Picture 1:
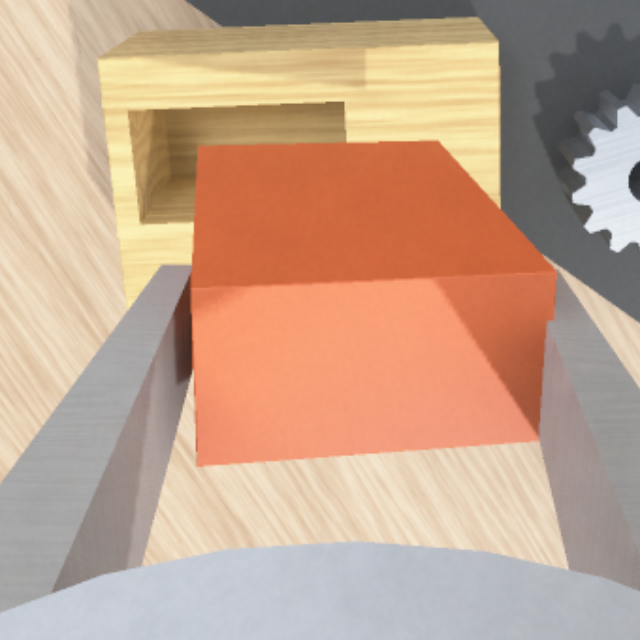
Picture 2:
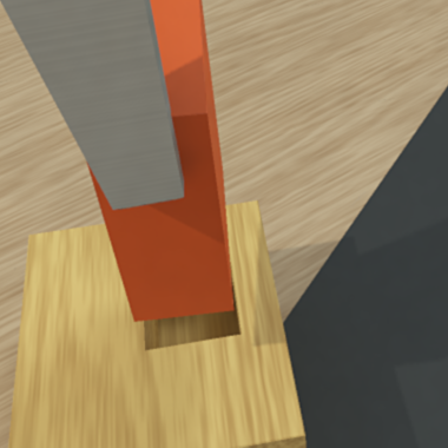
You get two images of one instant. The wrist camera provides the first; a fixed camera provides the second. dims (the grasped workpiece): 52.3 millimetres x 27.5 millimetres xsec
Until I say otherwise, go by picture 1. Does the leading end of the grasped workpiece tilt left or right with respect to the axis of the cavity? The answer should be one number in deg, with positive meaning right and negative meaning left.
-8
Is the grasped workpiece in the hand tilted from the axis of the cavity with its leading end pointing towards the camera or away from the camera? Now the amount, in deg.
3° away
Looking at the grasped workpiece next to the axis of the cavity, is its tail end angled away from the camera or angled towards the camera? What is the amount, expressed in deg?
3° towards
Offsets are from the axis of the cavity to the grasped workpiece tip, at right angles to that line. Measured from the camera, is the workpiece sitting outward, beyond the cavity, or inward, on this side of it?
Inward
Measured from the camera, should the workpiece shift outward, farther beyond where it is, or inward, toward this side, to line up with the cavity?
Outward
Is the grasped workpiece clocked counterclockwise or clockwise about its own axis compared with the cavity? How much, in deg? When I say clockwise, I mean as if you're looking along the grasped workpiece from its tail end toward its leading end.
3° clockwise
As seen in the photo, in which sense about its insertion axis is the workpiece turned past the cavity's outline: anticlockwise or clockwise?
clockwise
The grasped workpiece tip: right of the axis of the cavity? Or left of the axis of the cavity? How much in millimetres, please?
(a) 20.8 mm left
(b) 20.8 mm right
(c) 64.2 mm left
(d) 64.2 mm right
b
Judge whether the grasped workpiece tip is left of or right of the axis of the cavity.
Right
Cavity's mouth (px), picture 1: [240, 163]
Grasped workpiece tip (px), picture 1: [320, 203]
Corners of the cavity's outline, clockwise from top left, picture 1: [127, 110], [344, 101], [350, 215], [140, 224]
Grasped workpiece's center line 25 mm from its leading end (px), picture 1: [333, 241]
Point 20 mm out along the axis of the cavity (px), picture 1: [230, 186]
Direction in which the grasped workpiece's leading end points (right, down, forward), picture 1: [-0.16, -0.26, 0.95]
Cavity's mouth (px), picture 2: [187, 278]
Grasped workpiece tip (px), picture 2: [181, 240]
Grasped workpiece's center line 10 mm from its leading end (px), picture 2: [177, 219]
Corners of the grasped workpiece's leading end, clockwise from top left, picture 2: [135, 178], [222, 169], [234, 310], [134, 322]
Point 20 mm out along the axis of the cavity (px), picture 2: [180, 237]
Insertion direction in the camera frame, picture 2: [0.03, 0.78, 0.62]
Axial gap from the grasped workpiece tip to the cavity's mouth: 41.1 mm
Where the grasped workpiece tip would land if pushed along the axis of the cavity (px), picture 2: [197, 328]
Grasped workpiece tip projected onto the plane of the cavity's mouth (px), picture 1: [326, 153]
